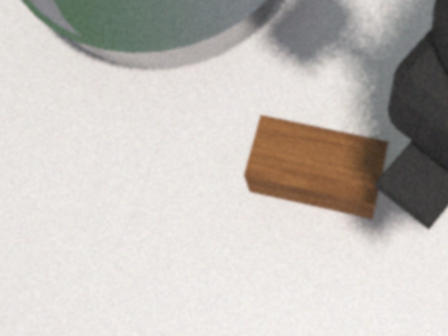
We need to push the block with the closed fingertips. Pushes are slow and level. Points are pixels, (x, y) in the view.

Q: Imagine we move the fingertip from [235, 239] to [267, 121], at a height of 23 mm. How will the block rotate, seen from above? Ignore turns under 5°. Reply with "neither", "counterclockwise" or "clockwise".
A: clockwise
